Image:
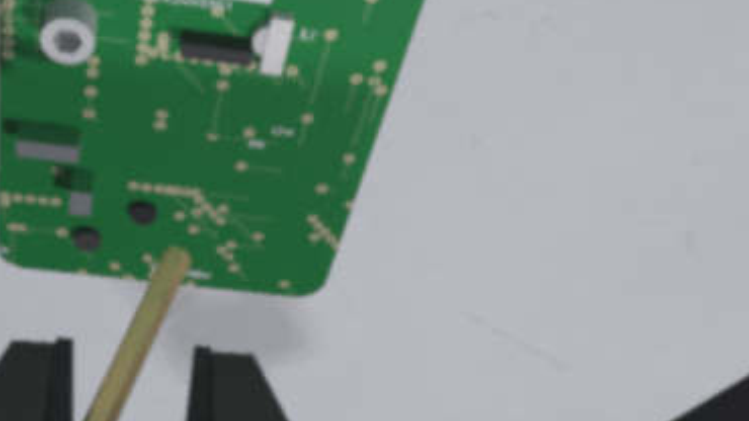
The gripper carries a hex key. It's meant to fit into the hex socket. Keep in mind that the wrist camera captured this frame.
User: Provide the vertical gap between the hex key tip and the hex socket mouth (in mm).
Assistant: 30.5 mm

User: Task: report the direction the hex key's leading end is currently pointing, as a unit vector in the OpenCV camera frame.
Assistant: [0.30, -0.71, 0.63]

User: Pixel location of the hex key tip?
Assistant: (178,255)

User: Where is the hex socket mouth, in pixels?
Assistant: (67,41)

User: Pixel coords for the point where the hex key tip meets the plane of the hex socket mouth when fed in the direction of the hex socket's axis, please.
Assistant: (182,112)

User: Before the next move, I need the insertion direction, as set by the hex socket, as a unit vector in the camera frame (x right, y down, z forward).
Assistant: [0.01, -0.77, 0.64]

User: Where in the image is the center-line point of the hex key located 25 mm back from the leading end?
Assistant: (113,392)

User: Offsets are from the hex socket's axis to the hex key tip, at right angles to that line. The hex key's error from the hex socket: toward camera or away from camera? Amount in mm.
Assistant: Away from camera, 10.7 mm.

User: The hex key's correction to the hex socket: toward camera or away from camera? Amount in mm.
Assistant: Toward camera, 10.7 mm.

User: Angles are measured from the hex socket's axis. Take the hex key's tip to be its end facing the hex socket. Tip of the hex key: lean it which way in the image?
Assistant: Left

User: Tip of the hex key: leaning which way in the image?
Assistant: Right
